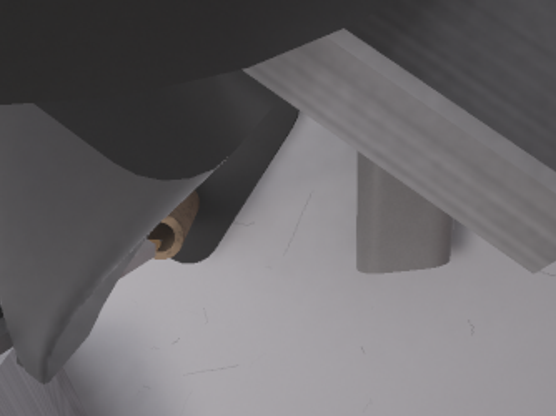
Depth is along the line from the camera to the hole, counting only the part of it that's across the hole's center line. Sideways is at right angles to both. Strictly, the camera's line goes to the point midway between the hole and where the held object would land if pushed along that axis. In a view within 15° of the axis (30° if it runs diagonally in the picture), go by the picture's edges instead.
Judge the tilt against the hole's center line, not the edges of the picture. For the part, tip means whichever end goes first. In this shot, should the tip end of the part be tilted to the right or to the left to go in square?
It should be tilted to the left.
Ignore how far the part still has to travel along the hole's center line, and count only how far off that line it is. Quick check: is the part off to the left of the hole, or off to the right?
It's off to the right.
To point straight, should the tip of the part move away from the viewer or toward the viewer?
toward
